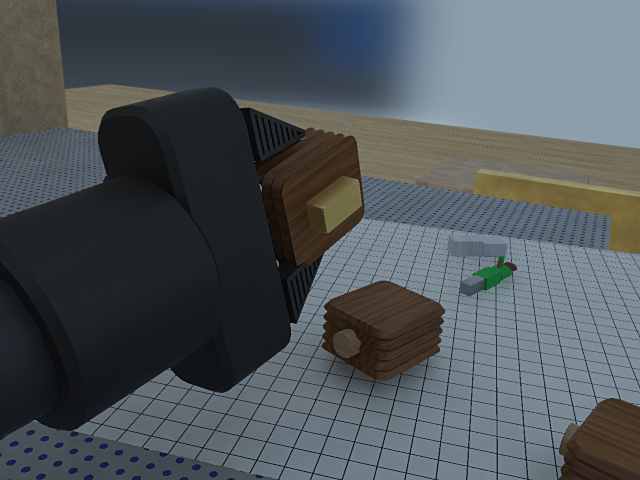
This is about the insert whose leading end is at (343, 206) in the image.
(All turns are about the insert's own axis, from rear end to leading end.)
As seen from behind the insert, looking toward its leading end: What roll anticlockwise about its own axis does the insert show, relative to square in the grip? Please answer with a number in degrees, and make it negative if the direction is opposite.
-10

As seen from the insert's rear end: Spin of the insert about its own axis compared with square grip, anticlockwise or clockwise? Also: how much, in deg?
10° clockwise

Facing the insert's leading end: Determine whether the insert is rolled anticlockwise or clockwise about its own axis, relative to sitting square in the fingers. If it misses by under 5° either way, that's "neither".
Anticlockwise
